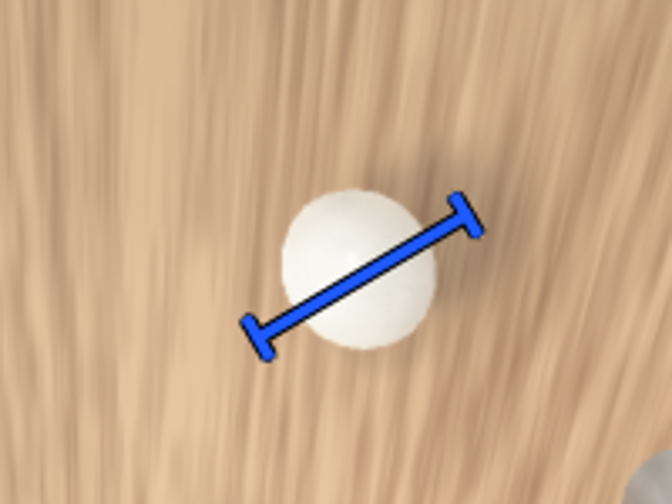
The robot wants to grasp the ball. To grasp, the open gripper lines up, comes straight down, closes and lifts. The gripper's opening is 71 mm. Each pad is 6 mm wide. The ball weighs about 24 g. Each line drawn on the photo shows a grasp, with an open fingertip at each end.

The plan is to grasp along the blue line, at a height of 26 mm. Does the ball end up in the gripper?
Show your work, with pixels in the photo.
Open fingertips: [258, 337] and [466, 215]
Way in: clear.
The fingers overlap it by 17 mm from their tips.
Width at the pads: 40 mm
Once gripped, the pads press on it about 10° from head-on.
Weight: about 24 g
Center of mass: [360, 271], 1 mm horizontally from the middle of where it's gripped
The pads can hold that.
Answer: Yes.
